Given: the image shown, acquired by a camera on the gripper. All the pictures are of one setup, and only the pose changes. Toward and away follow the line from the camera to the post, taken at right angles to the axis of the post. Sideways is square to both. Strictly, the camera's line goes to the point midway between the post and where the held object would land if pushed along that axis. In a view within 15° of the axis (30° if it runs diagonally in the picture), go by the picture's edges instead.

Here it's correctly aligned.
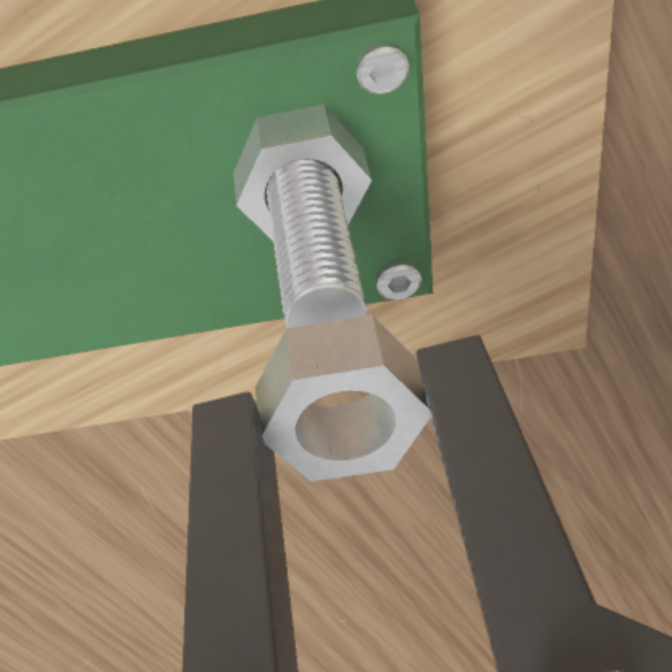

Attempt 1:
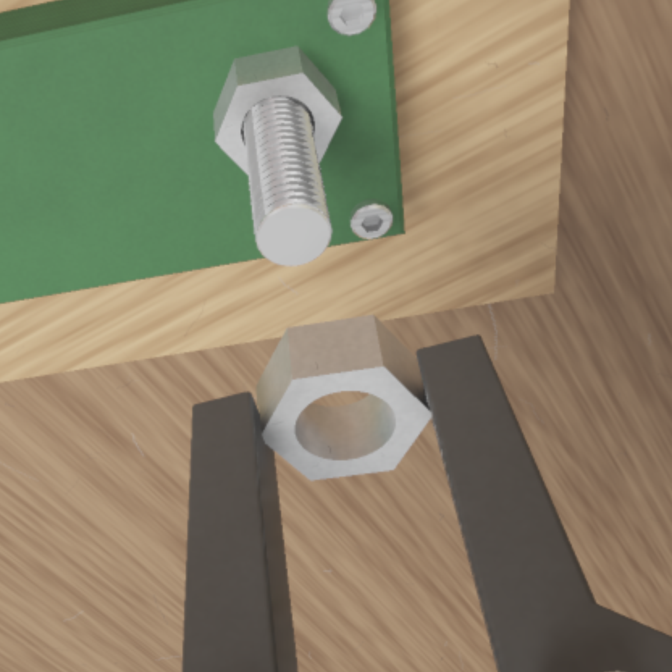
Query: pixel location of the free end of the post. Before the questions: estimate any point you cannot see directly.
(293, 237)

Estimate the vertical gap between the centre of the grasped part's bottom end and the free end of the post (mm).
23.9 mm

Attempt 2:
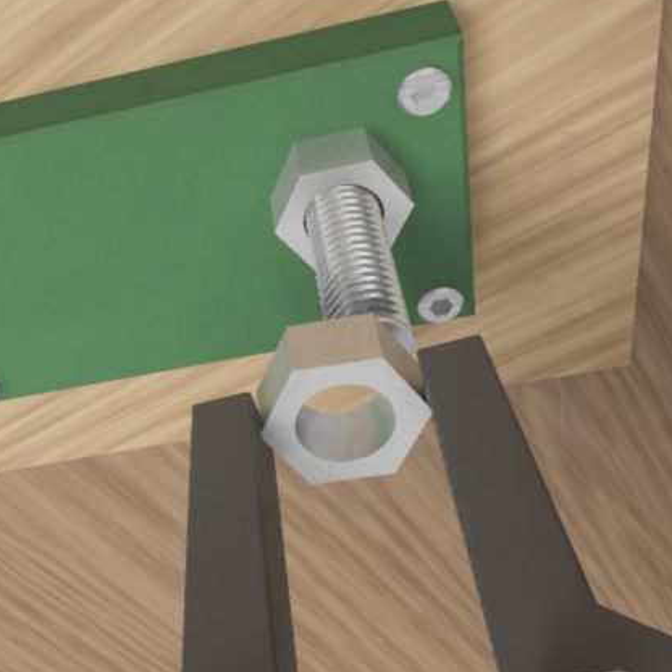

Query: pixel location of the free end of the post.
(372, 351)

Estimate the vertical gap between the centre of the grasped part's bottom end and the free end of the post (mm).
3.8 mm

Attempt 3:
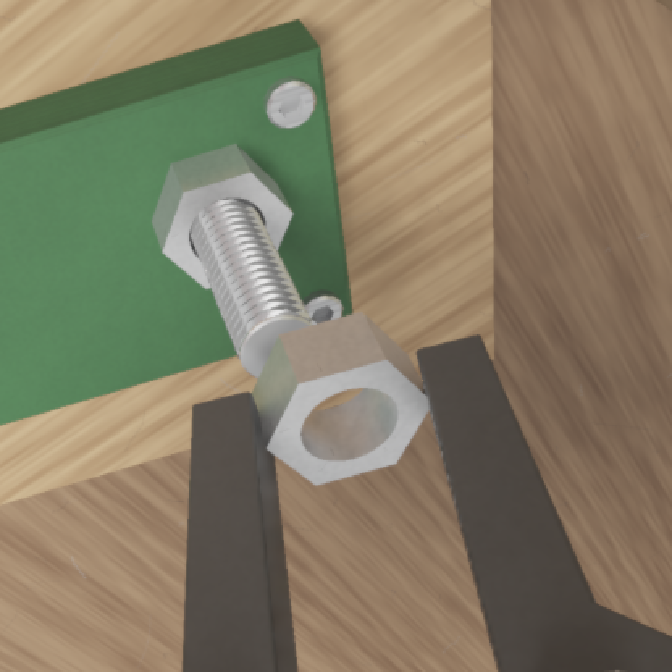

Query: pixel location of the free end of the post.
(280, 350)

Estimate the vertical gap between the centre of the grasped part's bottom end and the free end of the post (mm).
6.5 mm
